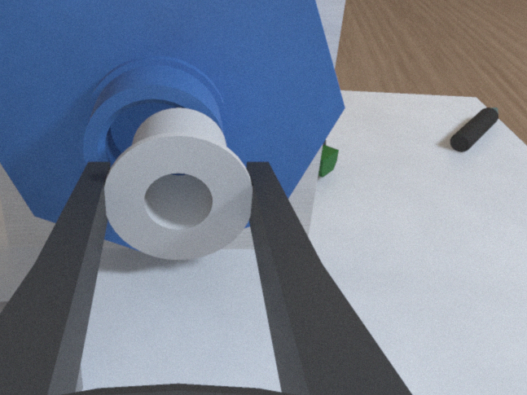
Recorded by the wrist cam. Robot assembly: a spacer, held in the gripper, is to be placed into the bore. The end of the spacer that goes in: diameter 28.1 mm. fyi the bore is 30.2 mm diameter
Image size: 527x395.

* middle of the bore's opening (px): [154, 151]
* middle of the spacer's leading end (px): [179, 150]
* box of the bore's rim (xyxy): [104, 105, 204, 193]
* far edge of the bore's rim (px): [153, 193]
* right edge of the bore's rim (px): [204, 153]
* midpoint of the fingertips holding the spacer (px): [178, 177]
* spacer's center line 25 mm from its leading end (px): [178, 199]
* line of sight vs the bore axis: 29°
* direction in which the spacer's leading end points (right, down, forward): [0.01, -0.48, 0.88]
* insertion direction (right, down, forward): [0.00, -0.46, 0.89]
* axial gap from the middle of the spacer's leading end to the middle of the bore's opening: 1 mm
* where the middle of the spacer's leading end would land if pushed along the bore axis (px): [179, 148]
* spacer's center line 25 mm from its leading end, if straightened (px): [179, 197]

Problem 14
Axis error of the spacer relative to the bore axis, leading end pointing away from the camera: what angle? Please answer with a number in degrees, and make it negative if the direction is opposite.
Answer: -1

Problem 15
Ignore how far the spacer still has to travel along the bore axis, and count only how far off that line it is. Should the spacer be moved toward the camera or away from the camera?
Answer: away from the camera
